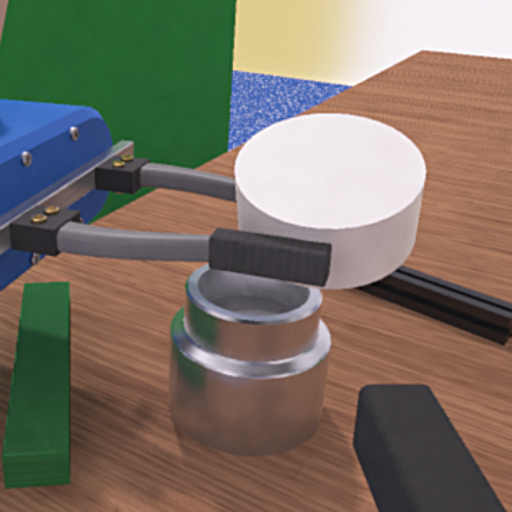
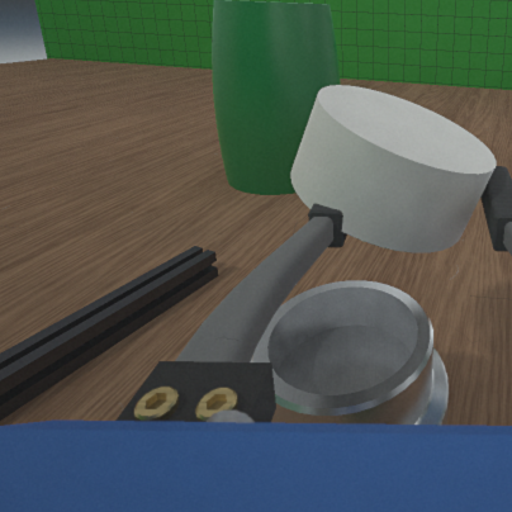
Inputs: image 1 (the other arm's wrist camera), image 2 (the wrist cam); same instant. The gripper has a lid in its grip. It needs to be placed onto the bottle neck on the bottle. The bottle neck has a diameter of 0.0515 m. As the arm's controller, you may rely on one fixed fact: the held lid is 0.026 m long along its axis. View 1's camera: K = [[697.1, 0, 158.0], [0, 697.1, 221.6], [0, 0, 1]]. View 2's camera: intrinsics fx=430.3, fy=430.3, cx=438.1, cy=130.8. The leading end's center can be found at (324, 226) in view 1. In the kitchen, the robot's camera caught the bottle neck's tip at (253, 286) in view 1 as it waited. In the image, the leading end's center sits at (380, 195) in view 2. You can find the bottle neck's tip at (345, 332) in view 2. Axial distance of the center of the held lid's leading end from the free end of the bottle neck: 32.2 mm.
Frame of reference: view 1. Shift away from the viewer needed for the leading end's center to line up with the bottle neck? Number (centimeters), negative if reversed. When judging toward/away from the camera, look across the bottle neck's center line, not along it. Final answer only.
1.15

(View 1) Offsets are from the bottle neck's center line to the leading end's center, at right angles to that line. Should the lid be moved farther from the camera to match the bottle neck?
Yes

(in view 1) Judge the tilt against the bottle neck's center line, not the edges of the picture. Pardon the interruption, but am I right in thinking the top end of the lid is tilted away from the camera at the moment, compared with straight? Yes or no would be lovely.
No

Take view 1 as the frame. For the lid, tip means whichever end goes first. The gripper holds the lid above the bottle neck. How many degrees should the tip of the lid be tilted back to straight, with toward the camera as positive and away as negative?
+20°

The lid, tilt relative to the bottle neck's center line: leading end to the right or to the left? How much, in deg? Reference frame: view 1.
right, 4°

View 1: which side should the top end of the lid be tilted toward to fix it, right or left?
right

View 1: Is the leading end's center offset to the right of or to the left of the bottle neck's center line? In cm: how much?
right, 2.30 cm
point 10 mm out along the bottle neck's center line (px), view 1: (255, 263)
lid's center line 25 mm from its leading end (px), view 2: (409, 127)
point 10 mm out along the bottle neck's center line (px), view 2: (344, 303)
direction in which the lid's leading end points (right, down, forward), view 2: [-0.39, 0.88, 0.26]
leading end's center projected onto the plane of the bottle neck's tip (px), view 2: (380, 281)
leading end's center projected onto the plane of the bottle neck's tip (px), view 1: (315, 309)

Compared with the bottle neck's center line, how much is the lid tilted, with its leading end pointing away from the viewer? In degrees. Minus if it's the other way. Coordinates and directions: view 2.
4

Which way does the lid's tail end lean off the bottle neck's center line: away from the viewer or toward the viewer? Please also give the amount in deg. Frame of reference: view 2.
toward, 4°
